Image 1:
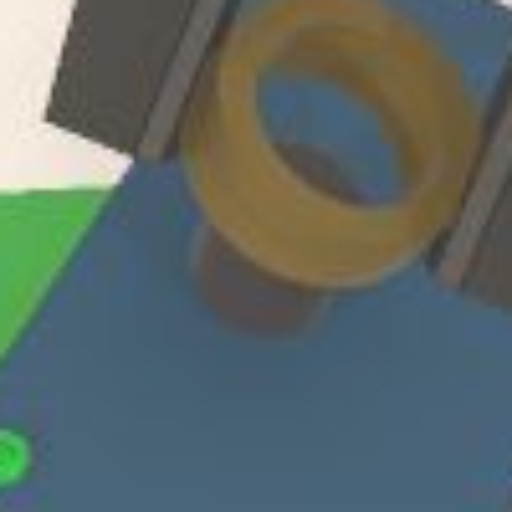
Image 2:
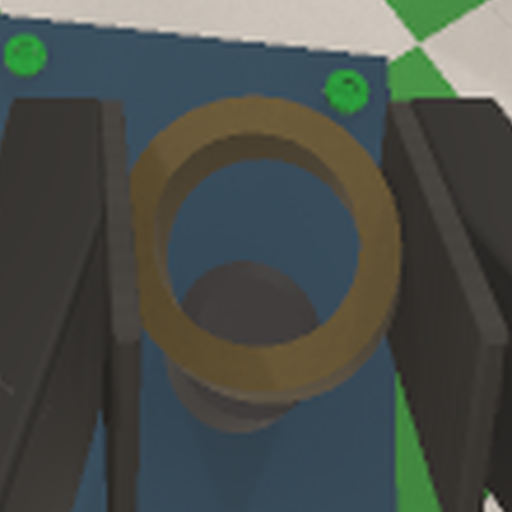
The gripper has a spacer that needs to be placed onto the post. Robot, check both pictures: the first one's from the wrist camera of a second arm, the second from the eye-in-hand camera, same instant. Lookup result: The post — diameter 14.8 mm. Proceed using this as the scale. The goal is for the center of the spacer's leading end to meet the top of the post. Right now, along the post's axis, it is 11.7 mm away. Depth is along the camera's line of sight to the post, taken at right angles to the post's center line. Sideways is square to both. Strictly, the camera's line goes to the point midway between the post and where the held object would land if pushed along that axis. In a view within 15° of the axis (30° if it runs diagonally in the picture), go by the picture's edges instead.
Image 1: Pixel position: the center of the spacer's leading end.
(307,161)
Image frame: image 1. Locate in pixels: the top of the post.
(296,190)
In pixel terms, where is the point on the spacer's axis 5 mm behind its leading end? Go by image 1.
(332,135)
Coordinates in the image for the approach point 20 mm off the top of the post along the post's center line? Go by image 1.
(348,64)
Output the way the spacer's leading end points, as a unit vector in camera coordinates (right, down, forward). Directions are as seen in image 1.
[-0.30, 0.44, 0.85]
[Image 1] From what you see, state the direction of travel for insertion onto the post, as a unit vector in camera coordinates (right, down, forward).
[-0.10, 0.54, 0.83]
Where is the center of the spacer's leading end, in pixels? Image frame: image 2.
(263,256)
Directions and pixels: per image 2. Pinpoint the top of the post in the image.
(251,335)
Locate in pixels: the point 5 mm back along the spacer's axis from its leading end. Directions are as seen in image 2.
(258,245)
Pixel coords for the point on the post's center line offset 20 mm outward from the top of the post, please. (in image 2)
(280,298)
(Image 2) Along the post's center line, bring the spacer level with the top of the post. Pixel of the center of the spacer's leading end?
(247,280)
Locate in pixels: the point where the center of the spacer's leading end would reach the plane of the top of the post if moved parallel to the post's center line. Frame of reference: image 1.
(278,230)
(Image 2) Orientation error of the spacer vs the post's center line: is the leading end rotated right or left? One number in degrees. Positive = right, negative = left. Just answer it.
13
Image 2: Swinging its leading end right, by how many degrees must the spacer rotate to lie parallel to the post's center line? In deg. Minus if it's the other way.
-13
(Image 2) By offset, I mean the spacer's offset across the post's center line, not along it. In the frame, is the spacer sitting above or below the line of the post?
Above
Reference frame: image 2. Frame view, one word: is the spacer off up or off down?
up
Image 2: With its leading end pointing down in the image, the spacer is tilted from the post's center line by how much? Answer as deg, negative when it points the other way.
0
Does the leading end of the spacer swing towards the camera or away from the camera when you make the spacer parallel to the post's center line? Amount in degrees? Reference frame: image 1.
0°
